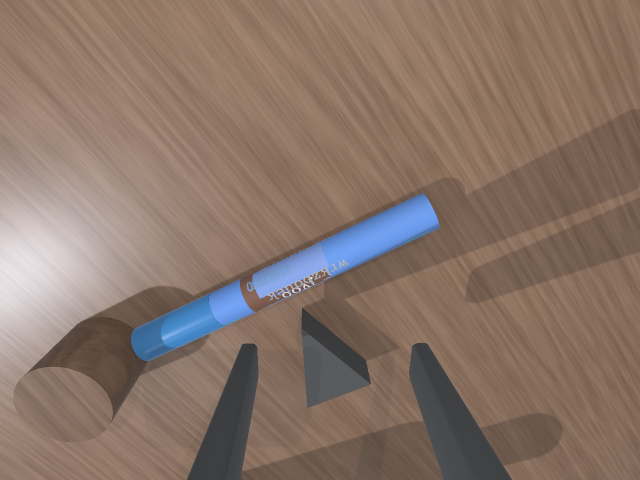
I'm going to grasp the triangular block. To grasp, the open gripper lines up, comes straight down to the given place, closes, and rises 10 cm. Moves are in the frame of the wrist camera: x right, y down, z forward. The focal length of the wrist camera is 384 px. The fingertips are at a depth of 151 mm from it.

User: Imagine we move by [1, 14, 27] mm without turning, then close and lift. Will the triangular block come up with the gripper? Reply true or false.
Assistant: true

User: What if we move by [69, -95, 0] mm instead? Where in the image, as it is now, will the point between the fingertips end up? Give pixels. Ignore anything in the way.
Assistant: [509, 117]

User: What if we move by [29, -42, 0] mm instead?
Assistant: [408, 254]

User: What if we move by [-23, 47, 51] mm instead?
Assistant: [286, 418]

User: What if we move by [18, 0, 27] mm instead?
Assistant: [370, 341]

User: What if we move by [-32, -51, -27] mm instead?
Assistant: [237, 228]
